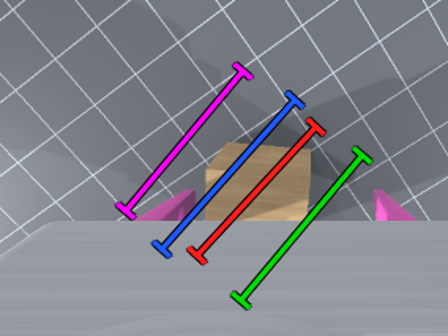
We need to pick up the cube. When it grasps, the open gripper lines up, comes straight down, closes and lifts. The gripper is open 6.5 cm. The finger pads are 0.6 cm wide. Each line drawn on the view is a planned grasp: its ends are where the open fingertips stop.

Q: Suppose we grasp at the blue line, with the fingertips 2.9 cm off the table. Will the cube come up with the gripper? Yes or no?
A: No
